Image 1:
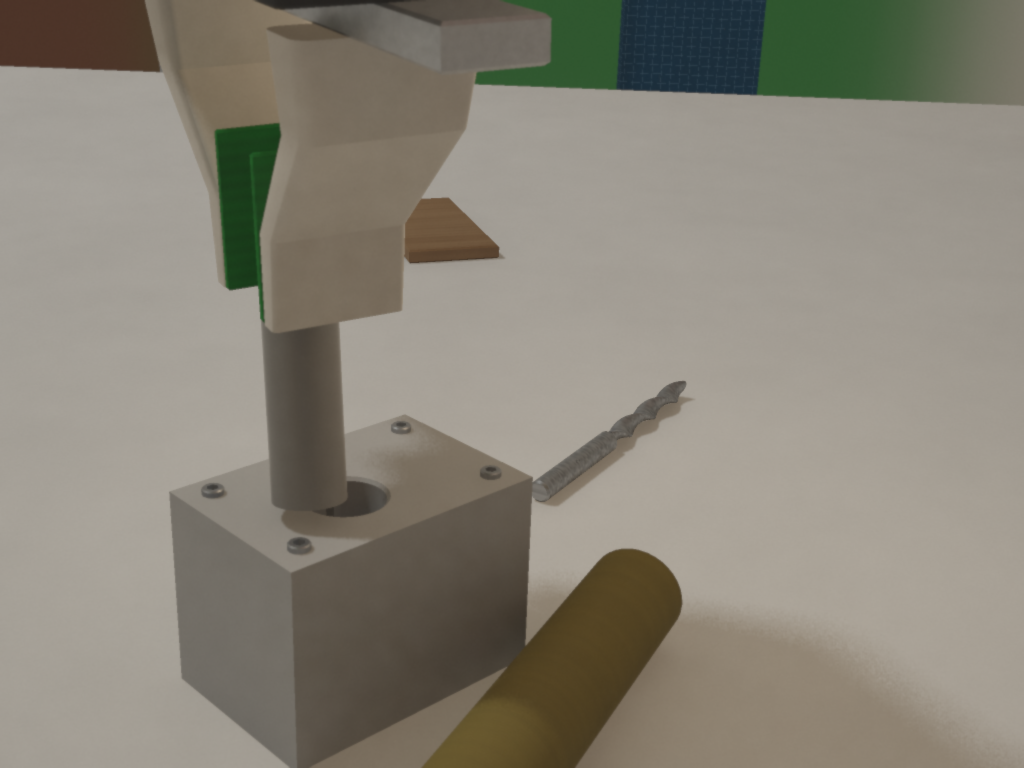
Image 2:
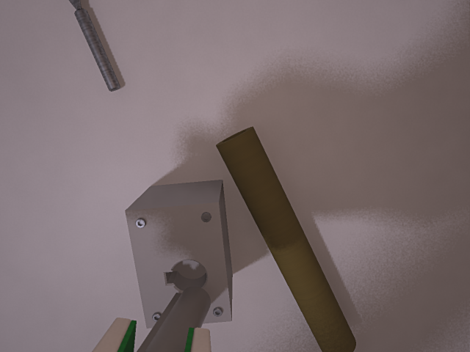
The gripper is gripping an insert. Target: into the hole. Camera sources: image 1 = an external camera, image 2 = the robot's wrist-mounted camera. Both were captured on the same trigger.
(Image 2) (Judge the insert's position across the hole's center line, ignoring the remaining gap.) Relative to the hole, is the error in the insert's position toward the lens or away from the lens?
Away from the lens
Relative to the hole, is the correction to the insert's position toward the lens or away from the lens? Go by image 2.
Toward the lens
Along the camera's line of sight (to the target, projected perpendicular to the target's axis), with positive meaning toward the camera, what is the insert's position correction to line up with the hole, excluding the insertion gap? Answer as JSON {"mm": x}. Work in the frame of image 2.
{"mm": 8.1}
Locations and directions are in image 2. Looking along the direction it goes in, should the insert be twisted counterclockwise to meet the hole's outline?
Yes.
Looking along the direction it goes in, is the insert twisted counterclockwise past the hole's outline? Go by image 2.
No.
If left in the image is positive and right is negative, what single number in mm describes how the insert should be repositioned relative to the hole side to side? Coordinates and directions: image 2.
+5.0 mm
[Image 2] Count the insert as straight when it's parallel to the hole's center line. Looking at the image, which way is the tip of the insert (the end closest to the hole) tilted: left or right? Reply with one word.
right
